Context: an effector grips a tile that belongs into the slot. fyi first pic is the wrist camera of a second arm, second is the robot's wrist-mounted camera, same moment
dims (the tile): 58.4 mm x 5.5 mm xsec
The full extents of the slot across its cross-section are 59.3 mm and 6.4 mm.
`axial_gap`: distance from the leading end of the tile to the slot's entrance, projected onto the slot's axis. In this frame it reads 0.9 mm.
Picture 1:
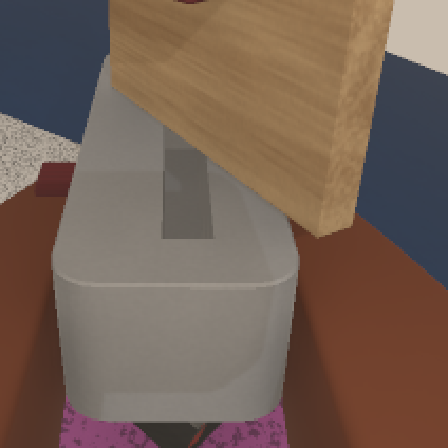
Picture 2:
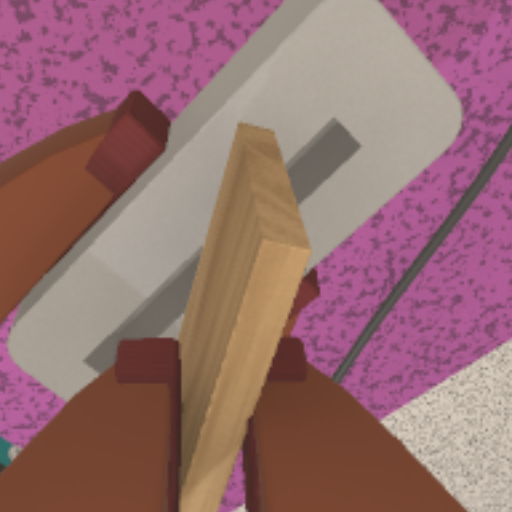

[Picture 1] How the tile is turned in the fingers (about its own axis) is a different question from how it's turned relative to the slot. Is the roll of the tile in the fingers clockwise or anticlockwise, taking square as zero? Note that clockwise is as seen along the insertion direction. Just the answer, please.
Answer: clockwise
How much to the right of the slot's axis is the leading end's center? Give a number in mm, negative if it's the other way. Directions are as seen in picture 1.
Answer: 3.6
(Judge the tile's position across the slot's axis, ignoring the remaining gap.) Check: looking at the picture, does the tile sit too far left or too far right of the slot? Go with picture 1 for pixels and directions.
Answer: Too far right
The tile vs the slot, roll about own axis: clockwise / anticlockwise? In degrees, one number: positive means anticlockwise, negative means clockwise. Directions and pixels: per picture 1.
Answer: 29
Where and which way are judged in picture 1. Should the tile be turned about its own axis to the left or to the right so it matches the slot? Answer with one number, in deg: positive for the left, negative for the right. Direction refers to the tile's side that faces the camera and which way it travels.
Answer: 29
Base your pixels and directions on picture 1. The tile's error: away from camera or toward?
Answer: Toward the camera.
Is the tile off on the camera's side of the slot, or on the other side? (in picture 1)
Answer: the camera's side
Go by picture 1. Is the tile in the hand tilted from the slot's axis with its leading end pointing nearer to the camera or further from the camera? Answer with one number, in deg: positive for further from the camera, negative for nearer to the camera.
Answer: -1
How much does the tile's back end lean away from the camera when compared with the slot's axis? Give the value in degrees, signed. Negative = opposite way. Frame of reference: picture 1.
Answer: 1
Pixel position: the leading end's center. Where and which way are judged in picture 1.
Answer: [206, 142]
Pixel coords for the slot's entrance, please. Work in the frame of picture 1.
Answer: [183, 134]
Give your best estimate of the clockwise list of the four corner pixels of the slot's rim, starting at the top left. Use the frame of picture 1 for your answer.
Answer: [165, 71], [197, 71], [214, 238], [161, 238]
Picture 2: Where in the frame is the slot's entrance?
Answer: [210, 262]
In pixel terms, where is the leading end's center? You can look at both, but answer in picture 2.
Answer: [206, 296]
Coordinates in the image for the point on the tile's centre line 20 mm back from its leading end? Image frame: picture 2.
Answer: [209, 359]
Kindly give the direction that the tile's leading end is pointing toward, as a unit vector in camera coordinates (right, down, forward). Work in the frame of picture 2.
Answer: [-0.02, -0.57, 0.82]
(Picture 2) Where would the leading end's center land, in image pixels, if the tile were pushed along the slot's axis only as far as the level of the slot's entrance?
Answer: [206, 293]
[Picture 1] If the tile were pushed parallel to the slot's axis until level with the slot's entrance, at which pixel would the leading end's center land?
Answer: [206, 147]
